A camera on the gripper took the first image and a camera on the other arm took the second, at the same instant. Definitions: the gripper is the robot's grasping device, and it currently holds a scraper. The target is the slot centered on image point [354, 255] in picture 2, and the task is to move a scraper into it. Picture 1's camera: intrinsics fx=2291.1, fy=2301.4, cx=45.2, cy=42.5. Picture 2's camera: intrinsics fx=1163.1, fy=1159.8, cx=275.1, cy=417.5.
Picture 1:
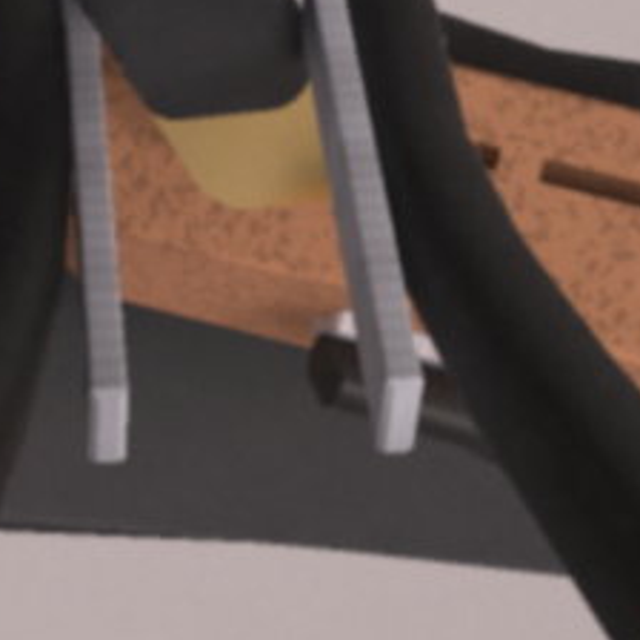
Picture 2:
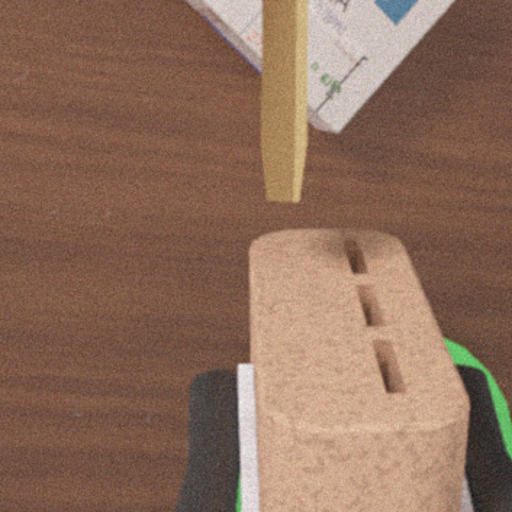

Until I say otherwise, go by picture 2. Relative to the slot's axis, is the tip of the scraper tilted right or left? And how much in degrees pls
0.1° right
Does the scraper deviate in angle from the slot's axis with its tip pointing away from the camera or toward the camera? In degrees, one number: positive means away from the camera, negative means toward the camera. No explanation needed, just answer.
-16.3
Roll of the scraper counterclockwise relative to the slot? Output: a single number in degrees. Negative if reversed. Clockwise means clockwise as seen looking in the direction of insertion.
16.2
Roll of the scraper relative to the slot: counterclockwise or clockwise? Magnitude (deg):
16.2° counterclockwise
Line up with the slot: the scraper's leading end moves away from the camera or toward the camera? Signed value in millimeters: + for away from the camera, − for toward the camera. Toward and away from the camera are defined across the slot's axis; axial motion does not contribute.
9.7
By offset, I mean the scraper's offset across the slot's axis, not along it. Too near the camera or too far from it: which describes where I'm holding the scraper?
Too near the camera.
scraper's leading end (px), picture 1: (296, 199)
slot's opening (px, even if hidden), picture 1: (223, 90)
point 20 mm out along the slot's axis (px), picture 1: (242, 36)
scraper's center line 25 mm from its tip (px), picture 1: (251, 114)
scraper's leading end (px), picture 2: (282, 201)
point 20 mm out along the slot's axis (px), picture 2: (358, 129)
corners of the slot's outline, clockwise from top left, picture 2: (341, 239), (357, 239), (368, 273), (351, 274)
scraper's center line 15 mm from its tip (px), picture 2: (283, 95)
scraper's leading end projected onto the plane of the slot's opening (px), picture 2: (282, 276)
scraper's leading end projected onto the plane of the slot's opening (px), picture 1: (282, 224)
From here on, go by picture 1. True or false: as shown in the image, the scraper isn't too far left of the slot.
True
